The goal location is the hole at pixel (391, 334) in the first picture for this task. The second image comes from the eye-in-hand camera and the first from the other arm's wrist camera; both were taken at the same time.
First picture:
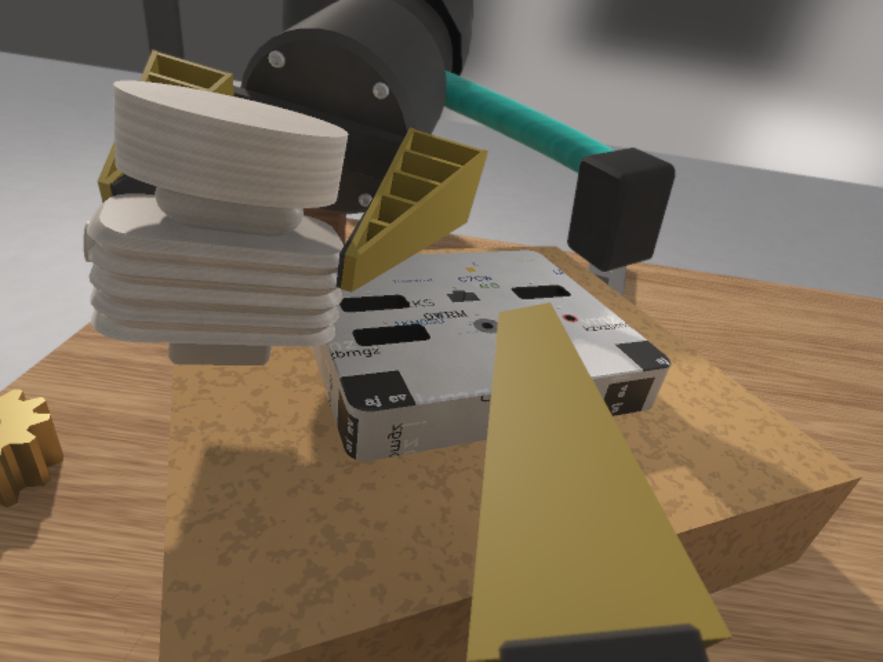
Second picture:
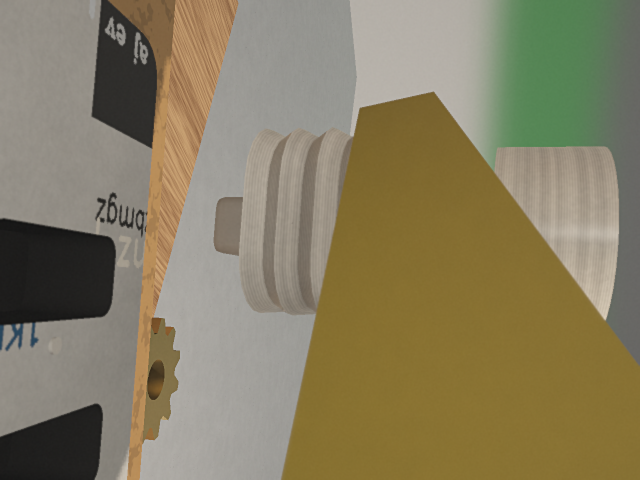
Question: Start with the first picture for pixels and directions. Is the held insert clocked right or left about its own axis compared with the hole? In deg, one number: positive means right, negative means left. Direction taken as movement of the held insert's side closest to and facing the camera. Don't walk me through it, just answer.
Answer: -1

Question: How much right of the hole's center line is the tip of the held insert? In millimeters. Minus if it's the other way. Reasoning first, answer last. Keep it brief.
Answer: Tip at (220, 354), hole at (391, 334)
Gap along the axis ≈ 5.5 mm
Pushed straight in, it lands at (222, 370)
Its miss has a component of 168.2 px left
Scale that way ≈ 3.32 px/mm
Offset = 168.2 / 3.32 = 50.7 mm
Final answer: -50.7

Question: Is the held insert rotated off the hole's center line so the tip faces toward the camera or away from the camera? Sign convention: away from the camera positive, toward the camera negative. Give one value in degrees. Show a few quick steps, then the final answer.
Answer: If it were straight, the held insert would be seen about 56° from end-on
It's seen about 57° from end-on
Its tail end leans 57 - 56 = 1° away from the camera, so its tip points toward the camera
Final answer: -1

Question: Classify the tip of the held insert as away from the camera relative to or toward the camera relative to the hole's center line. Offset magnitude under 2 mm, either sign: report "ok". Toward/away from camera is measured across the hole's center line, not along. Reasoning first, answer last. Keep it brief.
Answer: The first picture: tip at (220, 354), hole at (391, 334)
The second picture: tip at (242, 230), hole at (59, 274)
Let g be the gap along the axis, d the offset away from the first picture's camera, and s the offset to the right in the first picture
s ≈ -50.7 mm
In the first picture it looks -10.2 mm out along the axis: 0.85 g + 0.52 d + 0.09 s = -10.2
In the second picture it looks -10.8 mm across the axis (down is positive): 0.99 d - 0.17 s = -10.8
Solving: g = 5.4 mm, d = -19.6 mm
Final answer: Toward

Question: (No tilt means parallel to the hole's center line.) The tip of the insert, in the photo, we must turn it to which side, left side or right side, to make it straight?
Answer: right

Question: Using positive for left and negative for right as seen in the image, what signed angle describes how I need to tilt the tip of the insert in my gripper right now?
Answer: -8°

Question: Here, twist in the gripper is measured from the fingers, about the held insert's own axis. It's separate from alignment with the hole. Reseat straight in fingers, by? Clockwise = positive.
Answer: +29°

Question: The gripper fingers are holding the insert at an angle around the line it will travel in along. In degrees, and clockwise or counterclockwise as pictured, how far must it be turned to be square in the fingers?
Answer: 29 degrees, clockwise
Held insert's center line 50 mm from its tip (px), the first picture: (235, 177)
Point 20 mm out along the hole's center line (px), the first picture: (397, 281)
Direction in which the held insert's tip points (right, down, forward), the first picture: [-0.26, 0.85, 0.45]
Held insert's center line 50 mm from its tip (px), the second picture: (500, 240)
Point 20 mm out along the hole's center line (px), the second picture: (225, 283)
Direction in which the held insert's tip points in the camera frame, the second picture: [-0.95, -0.04, 0.30]
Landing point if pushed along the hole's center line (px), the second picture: (216, 229)

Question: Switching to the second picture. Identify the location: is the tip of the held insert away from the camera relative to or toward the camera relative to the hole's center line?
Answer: Away

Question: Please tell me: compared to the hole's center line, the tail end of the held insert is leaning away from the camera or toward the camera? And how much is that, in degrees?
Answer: Toward, 8°
